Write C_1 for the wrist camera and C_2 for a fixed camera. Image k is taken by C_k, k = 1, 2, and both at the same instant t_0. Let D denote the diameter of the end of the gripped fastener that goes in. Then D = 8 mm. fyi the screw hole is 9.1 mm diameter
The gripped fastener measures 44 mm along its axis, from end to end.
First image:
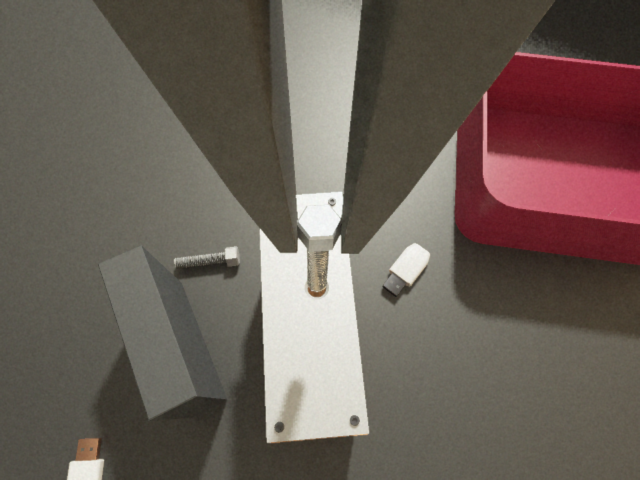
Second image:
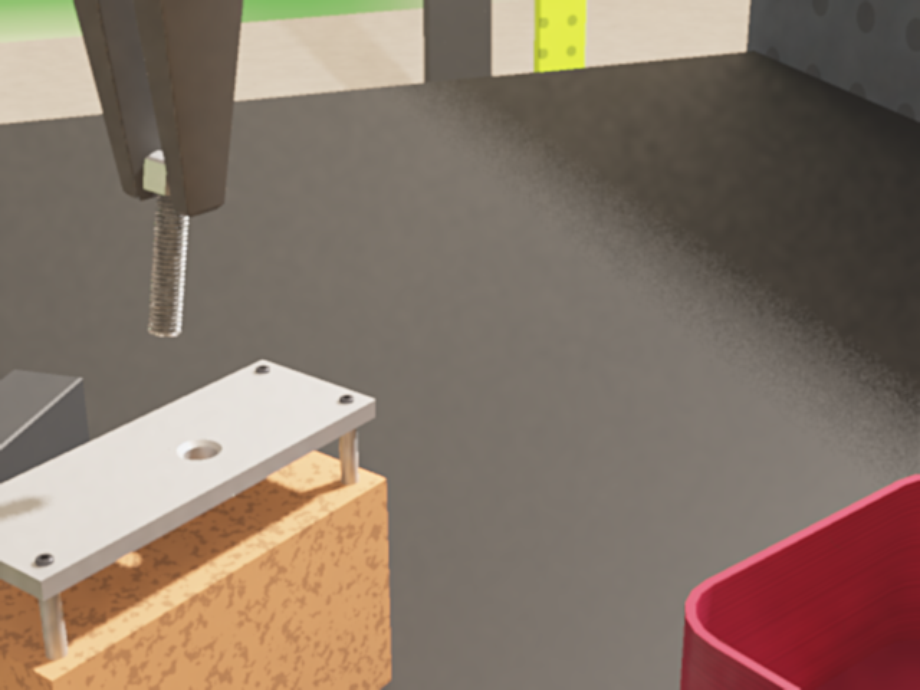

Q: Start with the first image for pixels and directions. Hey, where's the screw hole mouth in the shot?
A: (316, 287)
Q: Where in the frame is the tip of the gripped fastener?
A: (317, 282)
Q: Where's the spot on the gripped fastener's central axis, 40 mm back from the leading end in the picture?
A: (319, 227)
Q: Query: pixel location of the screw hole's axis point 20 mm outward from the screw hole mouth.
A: (316, 275)
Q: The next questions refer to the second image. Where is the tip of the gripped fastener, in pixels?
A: (164, 331)
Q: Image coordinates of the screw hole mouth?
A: (199, 449)
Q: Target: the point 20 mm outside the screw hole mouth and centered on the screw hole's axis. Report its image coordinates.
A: (194, 380)
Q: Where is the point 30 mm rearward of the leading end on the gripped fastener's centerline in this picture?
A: (171, 213)
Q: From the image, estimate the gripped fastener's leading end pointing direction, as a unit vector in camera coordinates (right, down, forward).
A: [-0.12, 0.94, 0.31]
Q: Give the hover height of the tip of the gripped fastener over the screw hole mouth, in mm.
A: 36.0 mm
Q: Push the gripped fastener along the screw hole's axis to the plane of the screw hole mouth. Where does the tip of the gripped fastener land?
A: (175, 461)
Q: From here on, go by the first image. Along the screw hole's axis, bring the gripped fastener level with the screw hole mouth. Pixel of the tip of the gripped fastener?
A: (317, 304)
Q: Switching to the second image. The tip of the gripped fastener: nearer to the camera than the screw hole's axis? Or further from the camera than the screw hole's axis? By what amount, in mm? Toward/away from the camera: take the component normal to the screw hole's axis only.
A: nearer, 4.9 mm
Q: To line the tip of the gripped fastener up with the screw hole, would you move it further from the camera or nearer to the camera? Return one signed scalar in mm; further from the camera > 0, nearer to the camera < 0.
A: 4.9
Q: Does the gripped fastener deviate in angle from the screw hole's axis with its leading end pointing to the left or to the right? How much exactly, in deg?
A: left, 8°
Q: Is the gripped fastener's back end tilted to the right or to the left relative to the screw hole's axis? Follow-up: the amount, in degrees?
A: right, 8°
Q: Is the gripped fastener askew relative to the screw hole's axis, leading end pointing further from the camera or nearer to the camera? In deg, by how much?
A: nearer, 5°
